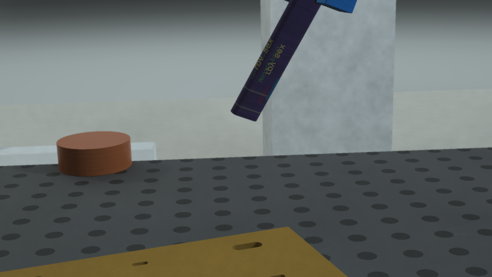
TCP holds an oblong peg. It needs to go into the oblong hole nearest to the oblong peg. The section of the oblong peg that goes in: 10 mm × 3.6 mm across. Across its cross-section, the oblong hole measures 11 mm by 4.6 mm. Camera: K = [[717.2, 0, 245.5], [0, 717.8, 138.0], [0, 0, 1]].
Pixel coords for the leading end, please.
(243, 115)

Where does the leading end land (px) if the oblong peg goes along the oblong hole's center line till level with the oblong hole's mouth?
(246, 245)

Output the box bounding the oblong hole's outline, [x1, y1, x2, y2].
[232, 242, 262, 250]

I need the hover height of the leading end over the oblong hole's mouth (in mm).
46.6

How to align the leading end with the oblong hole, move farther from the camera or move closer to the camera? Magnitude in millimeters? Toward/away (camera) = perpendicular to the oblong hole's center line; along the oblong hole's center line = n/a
0.2 mm closer

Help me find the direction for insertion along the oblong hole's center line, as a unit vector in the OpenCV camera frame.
[0.02, 0.97, 0.25]

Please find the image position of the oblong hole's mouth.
(247, 246)

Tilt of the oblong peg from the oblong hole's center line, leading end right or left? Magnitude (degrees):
28° left

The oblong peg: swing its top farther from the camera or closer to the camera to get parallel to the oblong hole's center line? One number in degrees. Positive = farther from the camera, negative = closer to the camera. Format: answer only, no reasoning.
+9

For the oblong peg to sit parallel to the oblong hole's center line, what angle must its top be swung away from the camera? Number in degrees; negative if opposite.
+9

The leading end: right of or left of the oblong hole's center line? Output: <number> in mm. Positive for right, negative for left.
-0.2

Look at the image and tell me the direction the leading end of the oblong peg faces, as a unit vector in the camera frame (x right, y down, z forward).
[-0.46, 0.82, 0.35]

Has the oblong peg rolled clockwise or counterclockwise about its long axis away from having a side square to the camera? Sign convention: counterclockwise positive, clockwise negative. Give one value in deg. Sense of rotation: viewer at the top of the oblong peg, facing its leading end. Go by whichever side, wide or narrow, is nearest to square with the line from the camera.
+29

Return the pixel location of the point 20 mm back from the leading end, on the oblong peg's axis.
(271, 64)
